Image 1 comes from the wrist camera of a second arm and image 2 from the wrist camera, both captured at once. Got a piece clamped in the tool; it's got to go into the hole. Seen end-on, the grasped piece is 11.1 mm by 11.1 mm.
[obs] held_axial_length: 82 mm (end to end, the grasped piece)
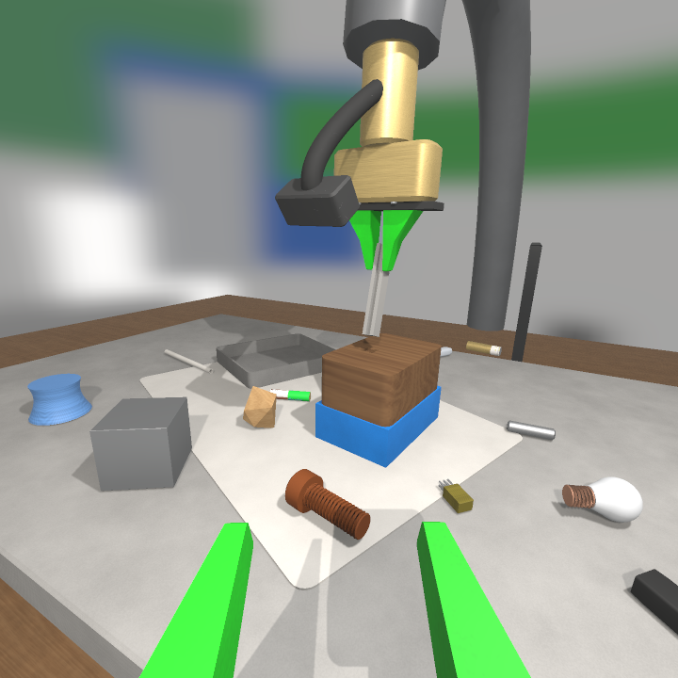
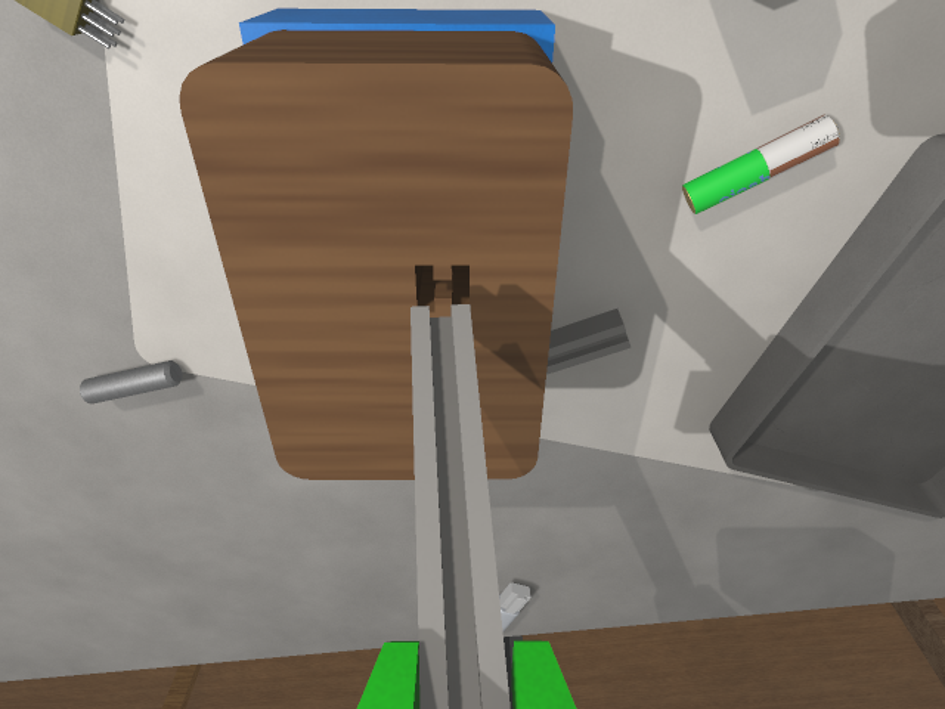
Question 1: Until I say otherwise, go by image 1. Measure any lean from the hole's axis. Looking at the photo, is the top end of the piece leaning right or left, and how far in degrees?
Right, 6°
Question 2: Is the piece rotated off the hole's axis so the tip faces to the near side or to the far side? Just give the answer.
near side
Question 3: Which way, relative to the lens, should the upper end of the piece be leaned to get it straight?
Toward the lens
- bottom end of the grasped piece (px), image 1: (370, 335)
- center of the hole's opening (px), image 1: (370, 350)
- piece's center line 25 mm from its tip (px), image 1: (375, 307)
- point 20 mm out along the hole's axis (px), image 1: (371, 328)
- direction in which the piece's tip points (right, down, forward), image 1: [-0.16, 0.99, -0.03]
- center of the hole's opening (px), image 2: (442, 289)
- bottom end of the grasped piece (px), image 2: (440, 323)
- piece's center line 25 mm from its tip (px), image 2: (448, 439)
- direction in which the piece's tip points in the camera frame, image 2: [-0.08, -0.82, 0.57]
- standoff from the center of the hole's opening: 13.6 mm
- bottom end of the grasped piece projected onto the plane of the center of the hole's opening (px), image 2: (443, 289)
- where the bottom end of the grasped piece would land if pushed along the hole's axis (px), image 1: (369, 350)
